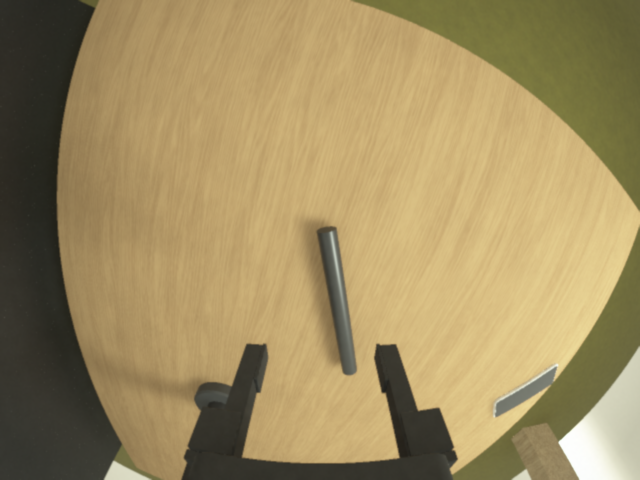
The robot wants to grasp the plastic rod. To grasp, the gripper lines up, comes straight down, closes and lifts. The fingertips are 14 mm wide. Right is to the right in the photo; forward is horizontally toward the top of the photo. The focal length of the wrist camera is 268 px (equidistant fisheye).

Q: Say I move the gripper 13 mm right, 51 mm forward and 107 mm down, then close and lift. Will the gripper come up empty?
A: No.
